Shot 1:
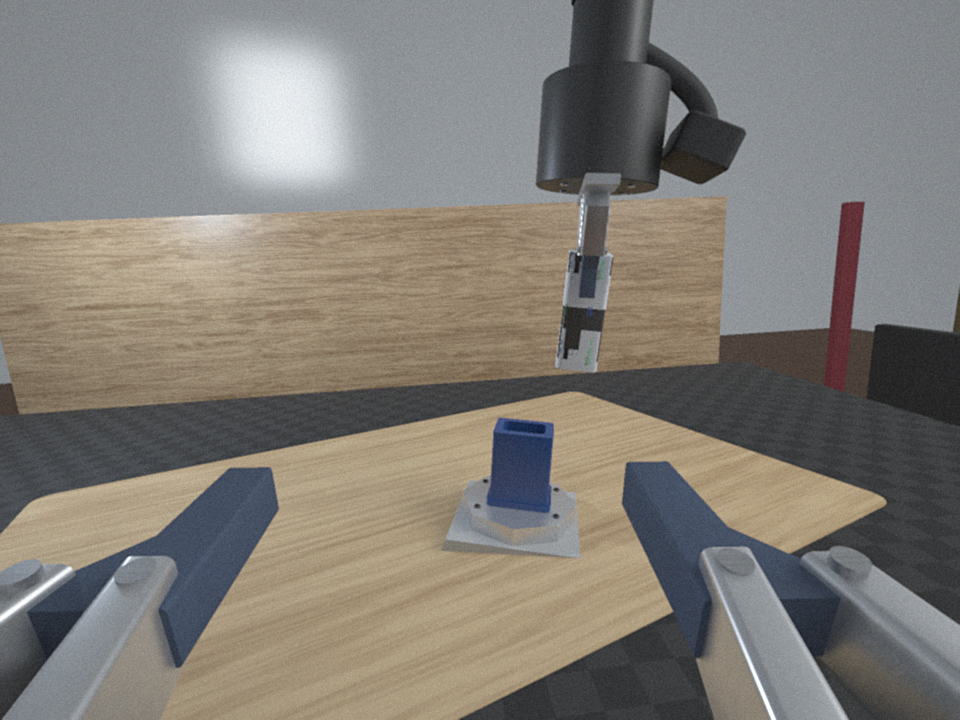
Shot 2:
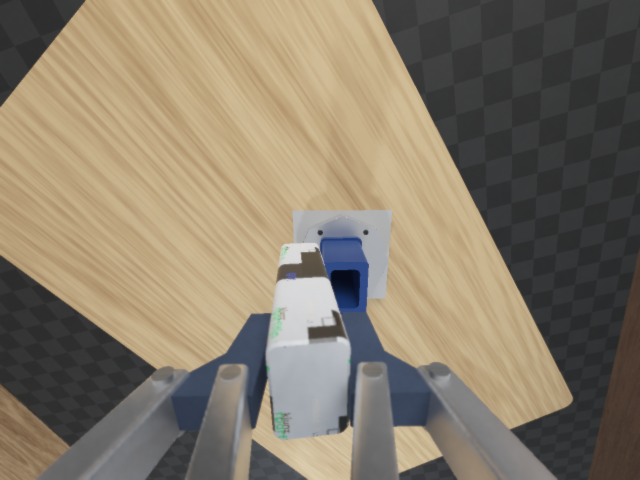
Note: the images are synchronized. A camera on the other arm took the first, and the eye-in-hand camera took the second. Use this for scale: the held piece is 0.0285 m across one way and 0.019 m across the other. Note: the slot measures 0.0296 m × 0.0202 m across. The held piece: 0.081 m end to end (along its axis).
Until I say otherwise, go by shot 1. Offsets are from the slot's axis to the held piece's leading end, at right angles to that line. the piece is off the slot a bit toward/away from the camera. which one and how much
away, 26.4 mm

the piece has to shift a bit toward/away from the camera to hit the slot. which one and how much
toward, 26.4 mm

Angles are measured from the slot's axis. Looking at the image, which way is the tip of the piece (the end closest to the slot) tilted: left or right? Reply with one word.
left

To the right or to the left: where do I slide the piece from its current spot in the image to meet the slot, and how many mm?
To the left, 32.0 mm

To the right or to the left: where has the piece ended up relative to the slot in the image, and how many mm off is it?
To the right, 32.0 mm

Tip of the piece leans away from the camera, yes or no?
Yes

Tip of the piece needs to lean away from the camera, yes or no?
No
